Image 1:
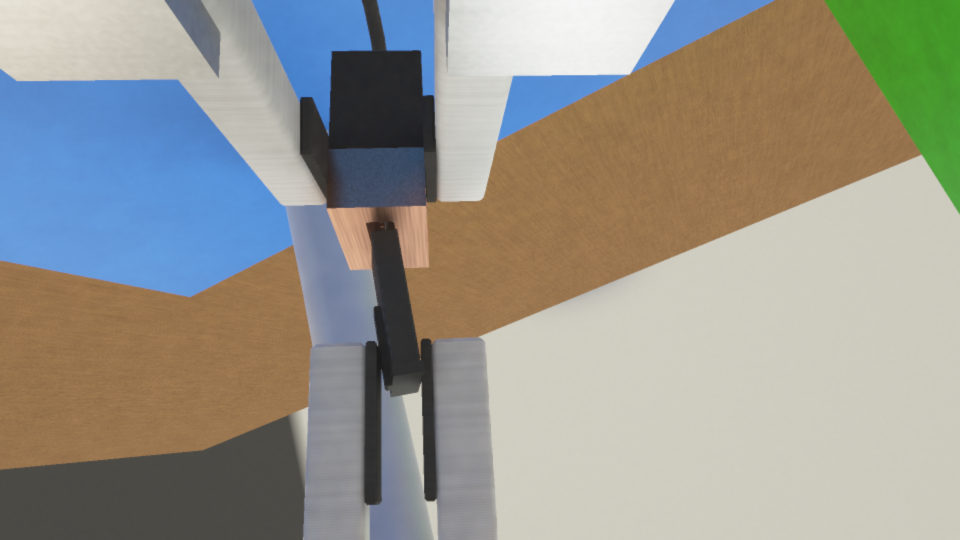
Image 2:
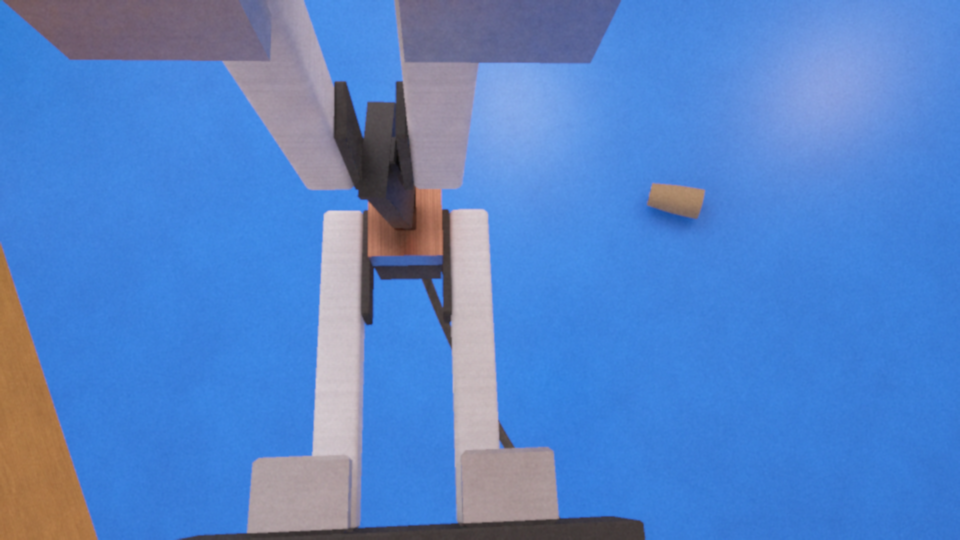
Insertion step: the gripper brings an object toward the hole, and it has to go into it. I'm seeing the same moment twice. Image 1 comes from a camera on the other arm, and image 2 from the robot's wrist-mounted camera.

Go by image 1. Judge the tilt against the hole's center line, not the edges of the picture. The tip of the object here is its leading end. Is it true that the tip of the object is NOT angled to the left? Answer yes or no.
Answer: no

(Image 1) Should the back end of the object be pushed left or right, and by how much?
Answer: Left, 8°

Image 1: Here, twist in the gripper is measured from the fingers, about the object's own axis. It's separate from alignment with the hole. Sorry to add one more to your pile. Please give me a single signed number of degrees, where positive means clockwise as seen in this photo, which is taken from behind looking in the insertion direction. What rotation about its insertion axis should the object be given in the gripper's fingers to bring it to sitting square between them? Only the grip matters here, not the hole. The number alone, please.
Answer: -6

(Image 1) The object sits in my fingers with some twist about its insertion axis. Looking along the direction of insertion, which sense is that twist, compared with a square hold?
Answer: Clockwise

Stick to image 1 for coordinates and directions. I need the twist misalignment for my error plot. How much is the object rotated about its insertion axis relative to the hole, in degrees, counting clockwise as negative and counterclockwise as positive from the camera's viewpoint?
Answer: -6°

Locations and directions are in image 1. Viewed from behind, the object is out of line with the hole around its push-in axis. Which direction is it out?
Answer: Clockwise

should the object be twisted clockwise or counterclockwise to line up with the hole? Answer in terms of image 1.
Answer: counterclockwise
